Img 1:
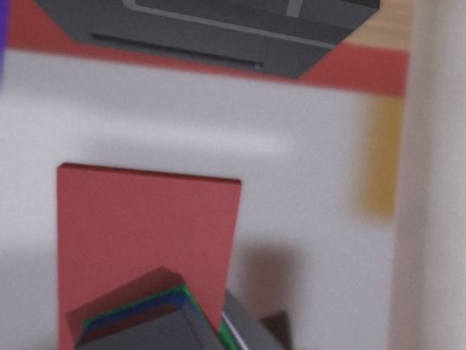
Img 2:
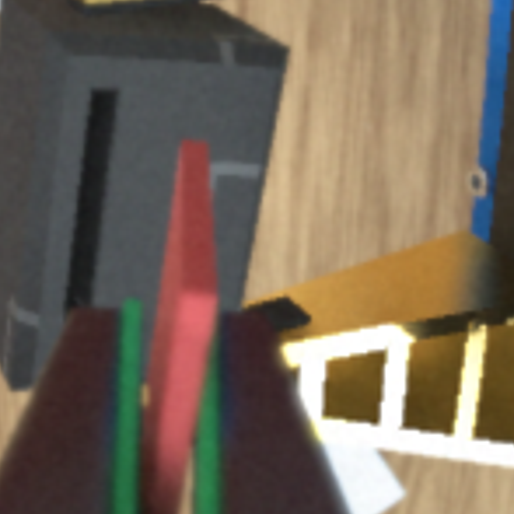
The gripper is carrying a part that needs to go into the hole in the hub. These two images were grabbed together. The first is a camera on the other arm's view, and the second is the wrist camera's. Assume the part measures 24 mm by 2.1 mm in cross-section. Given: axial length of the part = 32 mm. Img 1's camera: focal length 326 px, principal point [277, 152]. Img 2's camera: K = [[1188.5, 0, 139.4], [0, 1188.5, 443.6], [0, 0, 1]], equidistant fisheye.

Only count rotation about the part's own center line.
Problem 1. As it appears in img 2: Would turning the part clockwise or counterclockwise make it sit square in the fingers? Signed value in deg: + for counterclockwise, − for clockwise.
+6
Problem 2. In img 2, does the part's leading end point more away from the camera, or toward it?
Away
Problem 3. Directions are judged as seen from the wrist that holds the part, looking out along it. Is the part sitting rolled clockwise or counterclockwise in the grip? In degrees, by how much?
6 degrees clockwise
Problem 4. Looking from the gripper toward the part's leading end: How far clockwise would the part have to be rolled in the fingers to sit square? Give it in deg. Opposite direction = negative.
-6
